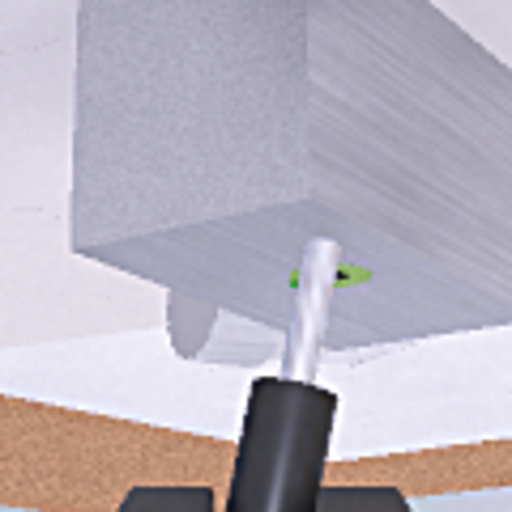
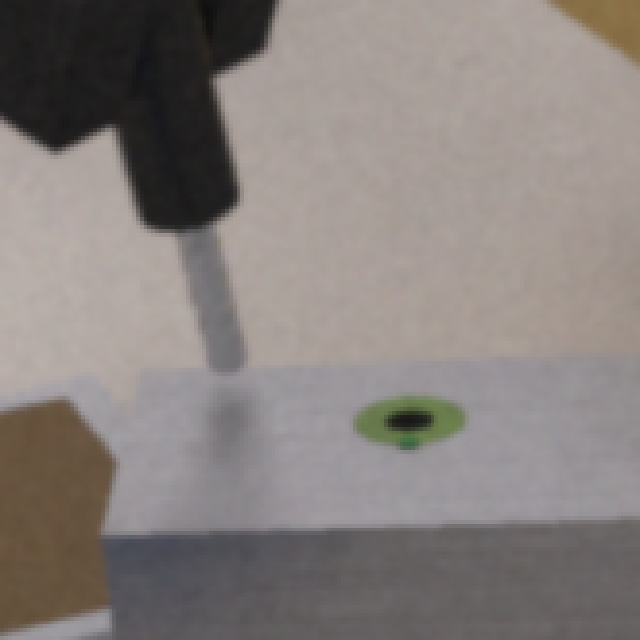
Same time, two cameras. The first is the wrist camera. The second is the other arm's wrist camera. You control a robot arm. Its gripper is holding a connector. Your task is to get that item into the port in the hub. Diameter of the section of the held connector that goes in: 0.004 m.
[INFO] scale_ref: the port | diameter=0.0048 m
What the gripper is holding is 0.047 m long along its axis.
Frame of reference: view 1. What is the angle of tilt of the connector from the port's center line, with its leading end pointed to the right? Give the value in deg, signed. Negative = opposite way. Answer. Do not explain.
+11

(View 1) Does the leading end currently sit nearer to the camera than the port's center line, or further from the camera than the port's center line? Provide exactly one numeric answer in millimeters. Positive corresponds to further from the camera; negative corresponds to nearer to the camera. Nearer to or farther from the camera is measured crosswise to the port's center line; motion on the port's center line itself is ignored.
-20.0

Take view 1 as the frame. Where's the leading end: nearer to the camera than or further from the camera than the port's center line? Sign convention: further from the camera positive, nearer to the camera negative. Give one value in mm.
-20.0
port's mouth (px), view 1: (330,275)
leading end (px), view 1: (324,241)
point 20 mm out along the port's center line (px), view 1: (332,428)
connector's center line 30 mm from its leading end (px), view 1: (274,494)
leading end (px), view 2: (229,366)
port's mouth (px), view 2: (409,420)
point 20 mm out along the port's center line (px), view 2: (399,217)
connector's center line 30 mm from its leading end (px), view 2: (159,86)
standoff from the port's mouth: 1.8 mm
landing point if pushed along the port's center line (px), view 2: (230,383)
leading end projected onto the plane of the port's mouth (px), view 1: (324,226)
